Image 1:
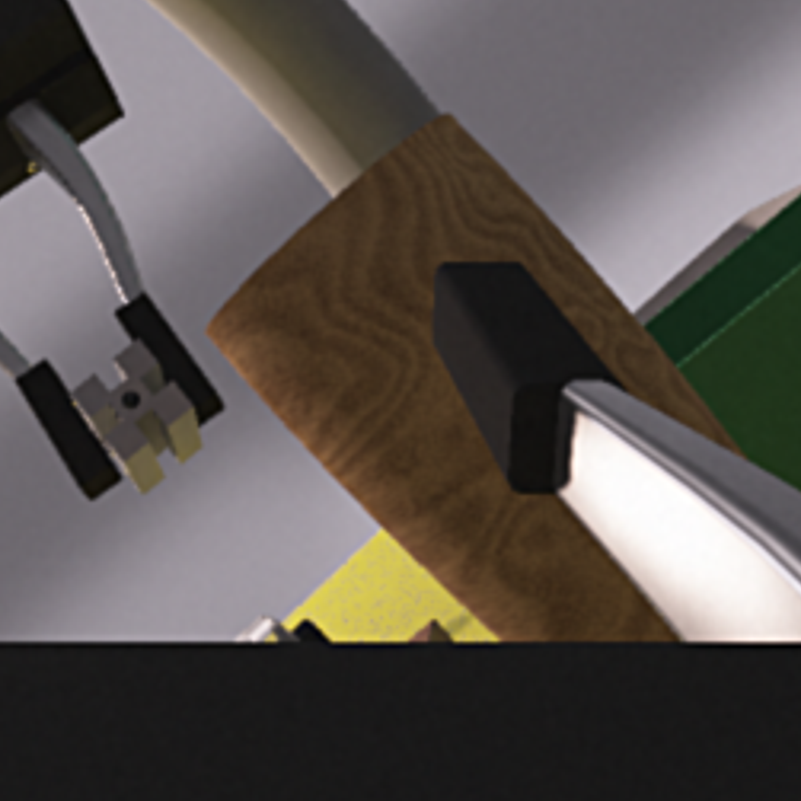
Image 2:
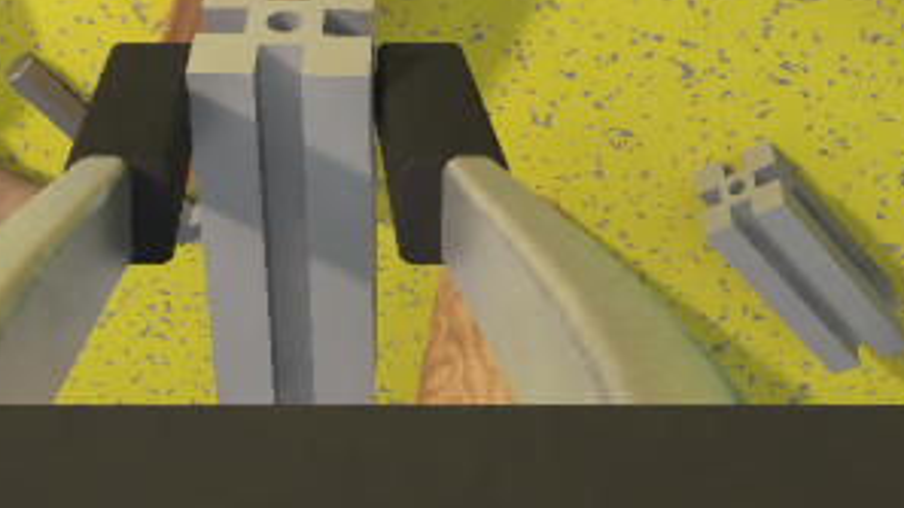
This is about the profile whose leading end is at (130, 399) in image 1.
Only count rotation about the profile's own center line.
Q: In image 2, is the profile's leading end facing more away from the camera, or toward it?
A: away
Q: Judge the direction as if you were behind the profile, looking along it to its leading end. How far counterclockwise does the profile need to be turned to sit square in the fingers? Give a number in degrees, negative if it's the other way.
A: 5
